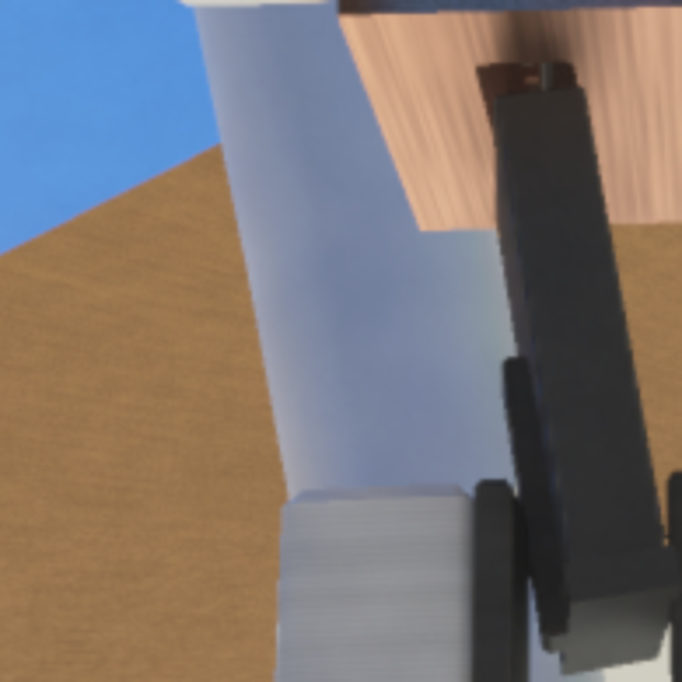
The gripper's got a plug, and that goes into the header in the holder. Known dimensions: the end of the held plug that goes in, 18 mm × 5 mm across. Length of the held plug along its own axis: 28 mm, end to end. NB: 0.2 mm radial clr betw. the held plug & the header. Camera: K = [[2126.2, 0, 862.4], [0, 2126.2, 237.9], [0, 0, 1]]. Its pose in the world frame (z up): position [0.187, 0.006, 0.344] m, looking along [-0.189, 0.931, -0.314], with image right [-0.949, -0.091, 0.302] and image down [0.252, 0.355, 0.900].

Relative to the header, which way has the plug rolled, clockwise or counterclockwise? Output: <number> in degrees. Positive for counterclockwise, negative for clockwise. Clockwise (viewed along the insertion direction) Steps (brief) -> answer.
Across its leading end, its midline runs from [493, 160] to [580, 149]
Matched to the header, that would run from [493, 162] to [580, 148]
So it's rolled about 6° clockwise
Final answer: -6
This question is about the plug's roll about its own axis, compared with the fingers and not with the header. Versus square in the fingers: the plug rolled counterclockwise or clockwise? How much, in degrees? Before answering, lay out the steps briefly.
Across its leading end, its midline runs from [493, 160] to [580, 149]
Square in the fingers, that would run from [493, 162] to [580, 148]
So it's rolled about 6° clockwise
Final answer: clockwise, 6°
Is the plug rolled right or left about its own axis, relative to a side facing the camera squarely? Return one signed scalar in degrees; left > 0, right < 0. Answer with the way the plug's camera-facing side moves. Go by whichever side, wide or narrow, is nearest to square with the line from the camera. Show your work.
Across its leading end, its midline runs from [493, 160] to [580, 149]
Square to the camera, that would run from [493, 162] to [580, 148]
So it's rolled about 4° right
Final answer: -4
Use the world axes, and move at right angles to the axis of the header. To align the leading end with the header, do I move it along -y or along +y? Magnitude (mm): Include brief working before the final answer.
Move right ≈ 0.1 mm, along [-0.97, 0.05, 0.25]
Move farther from the camera ≈ 0.1 mm, along [0.05, 1.00, -0.01]
y: 0.1 × 0.05 + 0.1 × 1.0 = 0.1 mm
Final answer: +y, 0.1 mm
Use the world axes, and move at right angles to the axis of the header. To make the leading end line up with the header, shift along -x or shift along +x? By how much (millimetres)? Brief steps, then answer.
Move right ≈ 0.1 mm, along [-0.97, 0.05, 0.25]
Move farther from the camera ≈ 0.1 mm, along [0.05, 1.00, -0.01]
x: 0.1 × -0.97 + 0.1 × 0.05 = -0.1 mm
Final answer: -x, 0.1 mm
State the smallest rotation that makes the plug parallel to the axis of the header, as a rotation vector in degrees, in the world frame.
[0, 8, 0]
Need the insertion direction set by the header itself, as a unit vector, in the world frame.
[-0.25, 0.00, -0.97]
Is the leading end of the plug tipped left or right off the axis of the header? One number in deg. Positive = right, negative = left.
-8
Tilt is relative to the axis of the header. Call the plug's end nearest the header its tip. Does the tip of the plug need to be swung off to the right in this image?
Yes.
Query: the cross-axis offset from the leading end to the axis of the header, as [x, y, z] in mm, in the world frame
[-0.1, 0.1, 0.0]
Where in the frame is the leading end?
[537, 155]
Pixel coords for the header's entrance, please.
[538, 131]
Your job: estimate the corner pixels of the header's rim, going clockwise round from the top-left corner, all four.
[473, 64], [574, 61], [595, 189], [507, 192]
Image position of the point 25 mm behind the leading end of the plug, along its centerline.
[608, 577]
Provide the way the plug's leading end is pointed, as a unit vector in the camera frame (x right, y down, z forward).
[-0.20, -0.92, 0.34]
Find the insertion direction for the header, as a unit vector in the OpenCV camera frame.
[-0.06, -0.93, 0.35]
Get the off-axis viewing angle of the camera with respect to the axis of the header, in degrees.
66°
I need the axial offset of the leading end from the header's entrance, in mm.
1.5 mm
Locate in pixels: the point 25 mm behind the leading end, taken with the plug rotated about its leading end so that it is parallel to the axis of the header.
[539, 585]
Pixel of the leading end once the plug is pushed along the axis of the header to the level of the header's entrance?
[537, 130]
